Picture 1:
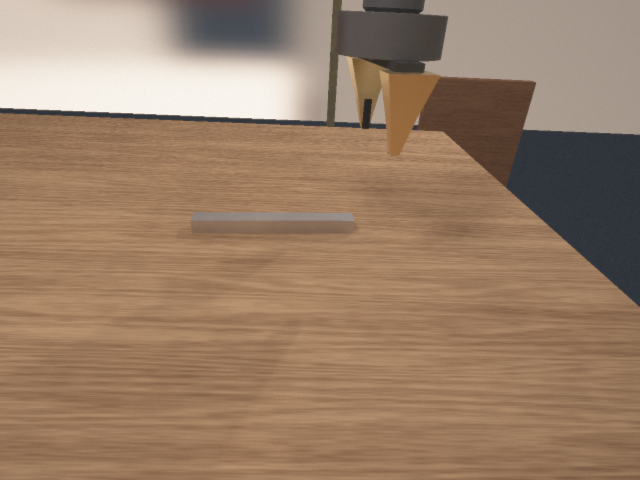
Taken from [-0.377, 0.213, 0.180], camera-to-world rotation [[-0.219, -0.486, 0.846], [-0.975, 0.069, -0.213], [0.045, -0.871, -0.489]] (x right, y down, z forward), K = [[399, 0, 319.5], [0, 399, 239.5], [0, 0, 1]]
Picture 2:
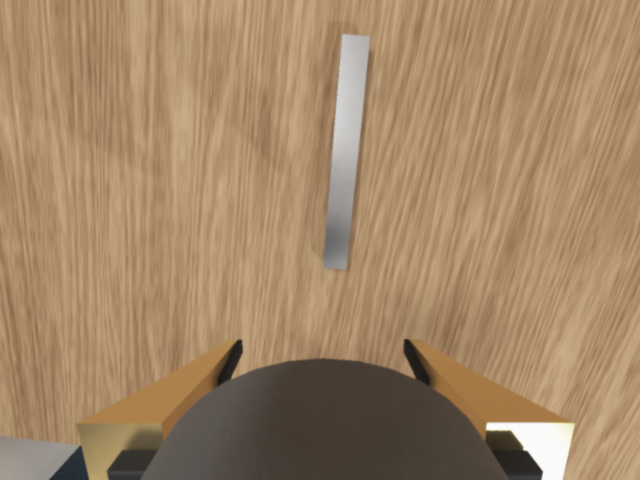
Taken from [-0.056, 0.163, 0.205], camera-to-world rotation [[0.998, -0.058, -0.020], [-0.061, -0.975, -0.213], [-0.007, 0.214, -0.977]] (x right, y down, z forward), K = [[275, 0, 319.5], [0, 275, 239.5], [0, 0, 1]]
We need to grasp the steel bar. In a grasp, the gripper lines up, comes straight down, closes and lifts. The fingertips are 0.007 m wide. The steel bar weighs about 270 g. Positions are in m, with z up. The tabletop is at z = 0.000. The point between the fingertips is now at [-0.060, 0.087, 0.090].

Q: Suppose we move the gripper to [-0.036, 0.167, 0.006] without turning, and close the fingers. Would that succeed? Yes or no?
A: Yes

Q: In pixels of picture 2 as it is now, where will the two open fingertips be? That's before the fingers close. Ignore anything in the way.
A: [297, 172] and [403, 171]

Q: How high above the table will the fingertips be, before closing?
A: 0.006 m
